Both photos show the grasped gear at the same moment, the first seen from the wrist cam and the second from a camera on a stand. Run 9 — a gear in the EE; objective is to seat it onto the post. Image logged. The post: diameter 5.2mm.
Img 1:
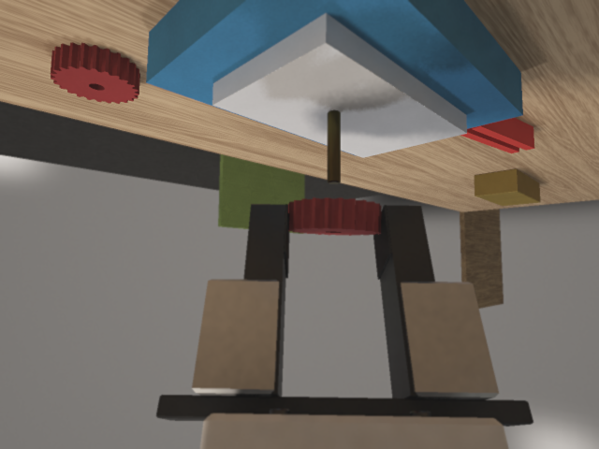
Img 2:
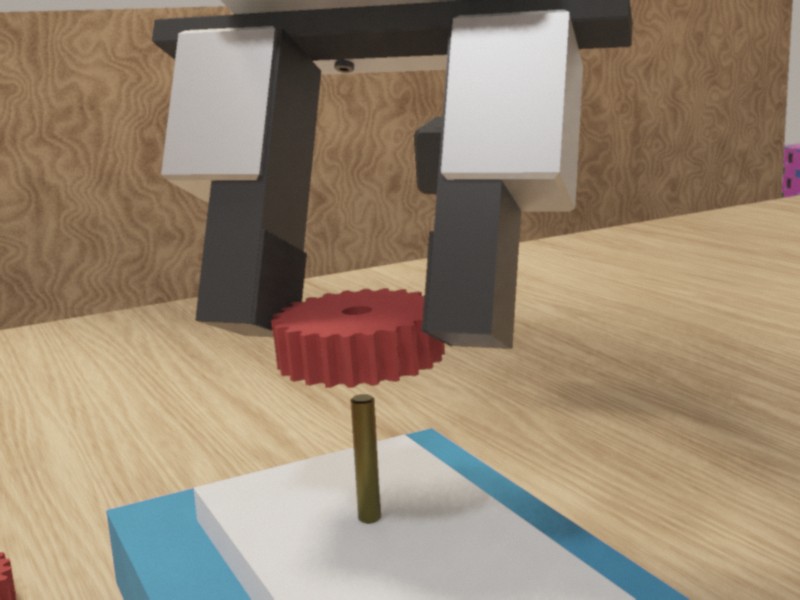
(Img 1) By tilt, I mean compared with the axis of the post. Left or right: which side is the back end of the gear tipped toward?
Left

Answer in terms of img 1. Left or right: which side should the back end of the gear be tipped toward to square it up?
Right

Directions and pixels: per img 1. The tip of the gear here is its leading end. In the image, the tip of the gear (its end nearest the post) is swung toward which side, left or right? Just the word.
right
